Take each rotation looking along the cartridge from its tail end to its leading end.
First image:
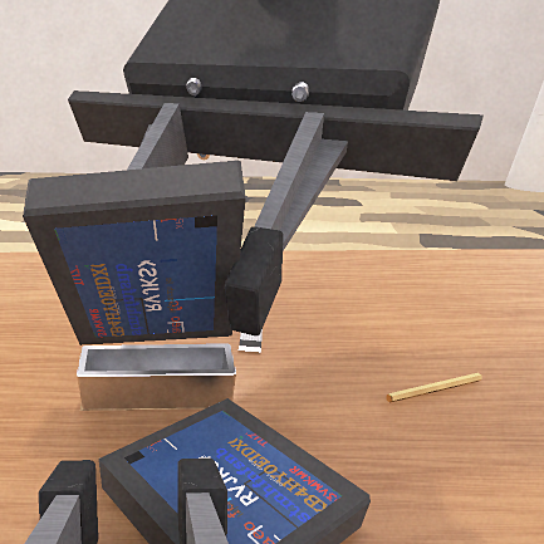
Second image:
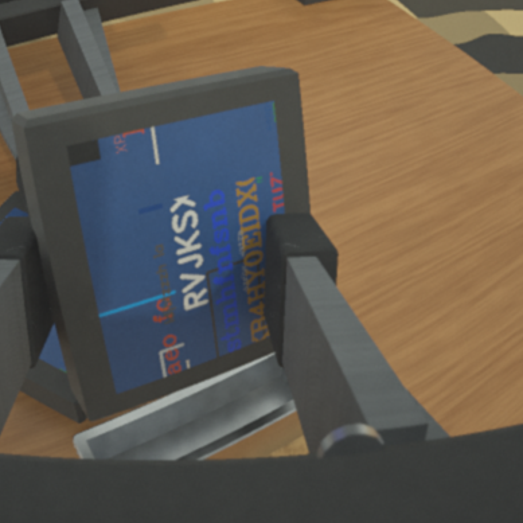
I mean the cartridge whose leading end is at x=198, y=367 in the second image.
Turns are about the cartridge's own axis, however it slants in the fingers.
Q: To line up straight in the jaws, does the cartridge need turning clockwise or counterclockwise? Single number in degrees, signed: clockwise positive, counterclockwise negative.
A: 25
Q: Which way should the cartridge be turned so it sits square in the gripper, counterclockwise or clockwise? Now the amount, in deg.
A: clockwise, 25°
